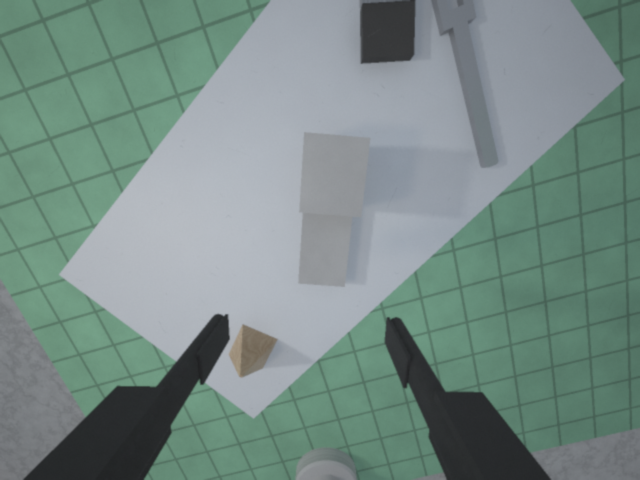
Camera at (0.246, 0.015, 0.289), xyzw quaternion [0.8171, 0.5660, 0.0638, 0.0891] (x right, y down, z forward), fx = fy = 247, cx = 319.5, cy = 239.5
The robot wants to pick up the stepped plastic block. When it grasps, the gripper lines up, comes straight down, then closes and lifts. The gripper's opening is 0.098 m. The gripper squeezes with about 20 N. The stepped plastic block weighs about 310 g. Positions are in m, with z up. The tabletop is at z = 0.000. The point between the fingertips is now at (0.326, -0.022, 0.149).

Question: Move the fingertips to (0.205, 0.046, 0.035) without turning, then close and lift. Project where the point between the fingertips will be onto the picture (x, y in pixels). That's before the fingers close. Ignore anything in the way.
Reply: (333, 132)

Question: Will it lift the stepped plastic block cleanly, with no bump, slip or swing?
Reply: No.

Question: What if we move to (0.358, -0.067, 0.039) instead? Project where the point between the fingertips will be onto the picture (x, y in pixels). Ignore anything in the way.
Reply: (284, 309)

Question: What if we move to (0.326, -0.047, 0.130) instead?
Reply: (276, 324)
